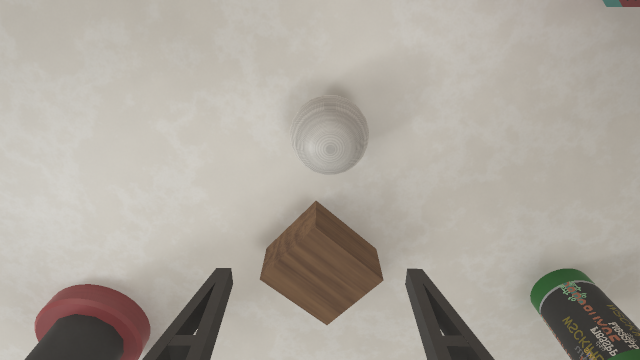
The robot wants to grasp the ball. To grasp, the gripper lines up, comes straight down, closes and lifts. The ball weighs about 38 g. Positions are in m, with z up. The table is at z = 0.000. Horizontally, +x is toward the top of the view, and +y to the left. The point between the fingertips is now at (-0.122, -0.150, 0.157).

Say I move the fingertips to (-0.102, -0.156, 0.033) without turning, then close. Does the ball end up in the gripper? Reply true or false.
false

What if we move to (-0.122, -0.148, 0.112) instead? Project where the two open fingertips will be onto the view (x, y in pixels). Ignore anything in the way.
(249, 205) and (378, 206)

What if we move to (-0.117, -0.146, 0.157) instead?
(215, 261) and (393, 262)

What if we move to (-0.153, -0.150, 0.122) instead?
(256, 279) and (382, 280)

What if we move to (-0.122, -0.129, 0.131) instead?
(190, 231) and (335, 231)

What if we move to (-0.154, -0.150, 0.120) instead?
(257, 278) and (381, 279)

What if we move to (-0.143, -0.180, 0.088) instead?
(325, 219) and (433, 219)

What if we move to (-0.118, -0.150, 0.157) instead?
(229, 263) and (406, 264)
